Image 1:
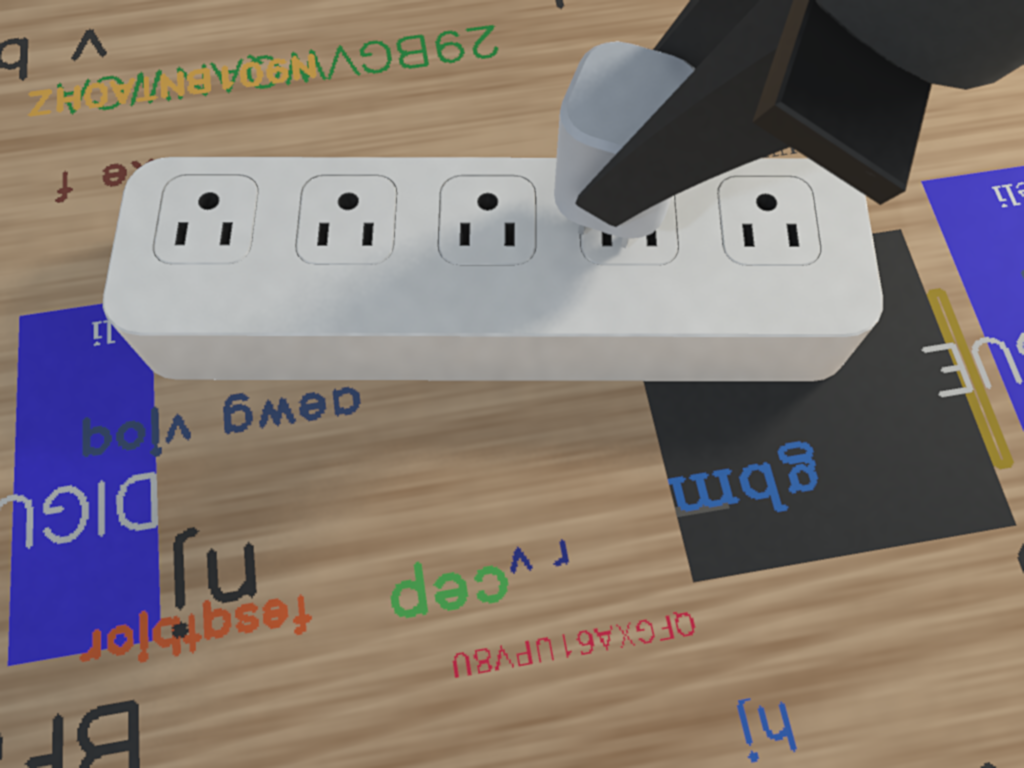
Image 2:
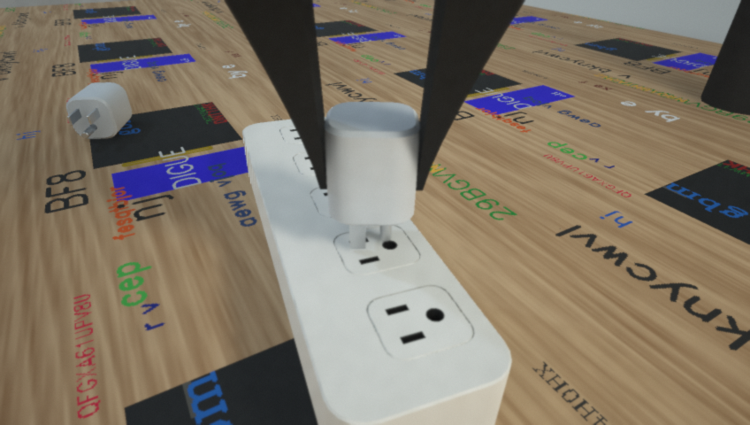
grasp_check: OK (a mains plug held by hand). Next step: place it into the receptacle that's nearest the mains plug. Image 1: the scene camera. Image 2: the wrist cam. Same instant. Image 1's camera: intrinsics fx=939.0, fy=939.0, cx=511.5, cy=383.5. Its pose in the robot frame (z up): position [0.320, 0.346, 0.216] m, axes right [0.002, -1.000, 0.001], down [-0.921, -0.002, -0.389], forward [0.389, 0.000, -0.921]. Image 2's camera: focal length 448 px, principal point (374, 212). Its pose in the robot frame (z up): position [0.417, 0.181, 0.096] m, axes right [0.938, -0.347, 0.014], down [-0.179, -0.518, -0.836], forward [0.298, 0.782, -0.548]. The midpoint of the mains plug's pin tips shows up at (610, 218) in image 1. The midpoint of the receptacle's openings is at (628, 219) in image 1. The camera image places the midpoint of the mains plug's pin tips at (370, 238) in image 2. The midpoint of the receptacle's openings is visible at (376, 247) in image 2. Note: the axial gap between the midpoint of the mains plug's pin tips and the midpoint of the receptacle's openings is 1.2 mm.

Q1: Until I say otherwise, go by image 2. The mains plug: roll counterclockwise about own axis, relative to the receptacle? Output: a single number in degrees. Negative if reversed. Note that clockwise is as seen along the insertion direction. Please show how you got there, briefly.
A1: Across its tip, its midline runs from (350, 238) to (391, 238)
Matched to the receptacle, that would run from (351, 242) to (389, 234)
So it's rolled about 20° clockwise
So: -20
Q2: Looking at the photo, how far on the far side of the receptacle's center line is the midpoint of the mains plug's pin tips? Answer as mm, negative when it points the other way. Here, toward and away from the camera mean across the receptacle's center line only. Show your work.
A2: Image 2: tip at (370, 238), receptacle at (376, 247)
Image 1: tip at (610, 218), receptacle at (628, 219)
Let g be the gap along the axis, d the offset away from image 2's camera, and s the offset to the right in image 2
s ≈ -2.1 mm
In image 2 it looks 3.7 mm out along the axis: 0.79 g + 0.61 d = 3.7
In image 1 it looks -4.9 mm across the axis (right is positive): -0.99 d + 0.14 s = -4.9
Solving: g = 1.1 mm, d = 4.7 mm
So: 4.7
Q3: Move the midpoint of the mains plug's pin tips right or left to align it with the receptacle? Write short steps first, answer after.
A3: Tip at (370, 238), receptacle at (376, 247)
Gap along the axis ≈ 1.2 mm
Pushed straight in, it lands at (370, 240)
Its miss has a component of 5.3 px left
Scale that way ≈ 2.48 px/mm
Offset = 5.3 / 2.48 = 2.1 mm
So: right
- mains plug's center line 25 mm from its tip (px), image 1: (620, 165)
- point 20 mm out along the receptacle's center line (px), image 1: (636, 178)
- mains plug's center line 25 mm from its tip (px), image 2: (371, 184)
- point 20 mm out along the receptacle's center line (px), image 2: (376, 205)
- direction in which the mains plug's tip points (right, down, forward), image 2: [-0.01, 0.84, 0.55]
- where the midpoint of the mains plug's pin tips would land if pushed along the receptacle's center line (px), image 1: (610, 220)
